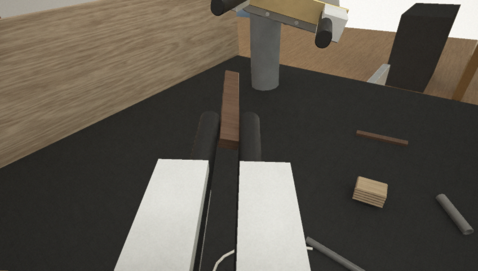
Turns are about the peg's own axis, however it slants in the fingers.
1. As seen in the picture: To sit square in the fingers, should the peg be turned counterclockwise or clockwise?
Counterclockwise
